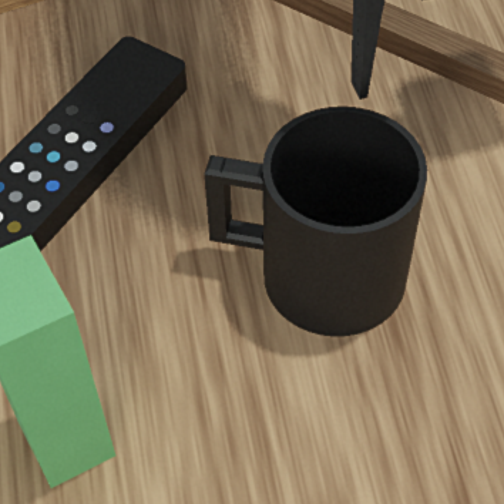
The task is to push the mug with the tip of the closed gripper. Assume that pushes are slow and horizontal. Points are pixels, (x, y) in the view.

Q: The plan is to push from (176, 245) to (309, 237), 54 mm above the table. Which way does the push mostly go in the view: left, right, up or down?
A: right

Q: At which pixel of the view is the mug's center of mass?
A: (326, 230)

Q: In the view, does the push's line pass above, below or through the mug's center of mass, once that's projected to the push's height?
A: Below it

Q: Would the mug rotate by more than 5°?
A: Yes
